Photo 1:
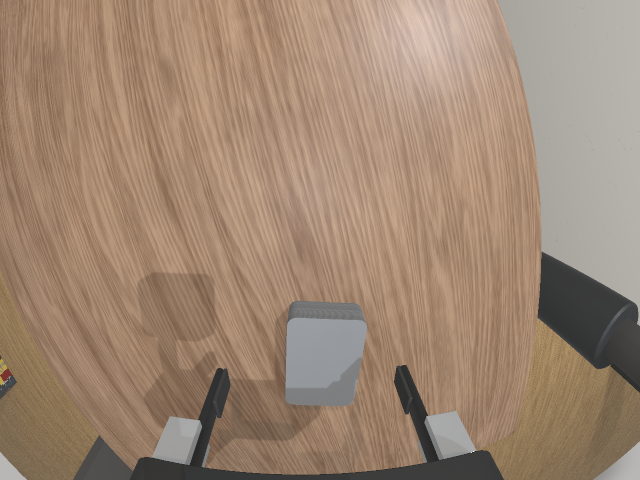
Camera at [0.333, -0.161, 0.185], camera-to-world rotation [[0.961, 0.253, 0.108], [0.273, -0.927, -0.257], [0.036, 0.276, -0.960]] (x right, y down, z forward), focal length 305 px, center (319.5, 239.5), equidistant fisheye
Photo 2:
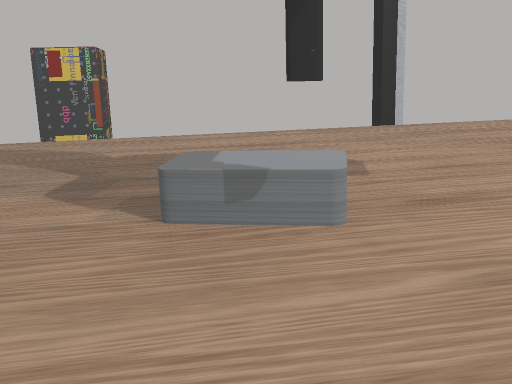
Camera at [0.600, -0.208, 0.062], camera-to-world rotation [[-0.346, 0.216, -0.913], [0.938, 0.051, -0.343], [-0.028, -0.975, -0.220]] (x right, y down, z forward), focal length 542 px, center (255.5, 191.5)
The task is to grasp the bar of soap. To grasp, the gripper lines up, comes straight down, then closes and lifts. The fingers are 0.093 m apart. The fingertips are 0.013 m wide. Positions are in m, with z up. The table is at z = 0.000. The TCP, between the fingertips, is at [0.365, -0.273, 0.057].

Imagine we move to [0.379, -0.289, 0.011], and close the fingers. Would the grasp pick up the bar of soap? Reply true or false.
true

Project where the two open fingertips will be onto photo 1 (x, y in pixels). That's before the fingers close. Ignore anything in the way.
[259, 355] and [388, 352]

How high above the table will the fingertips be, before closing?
0.011 m
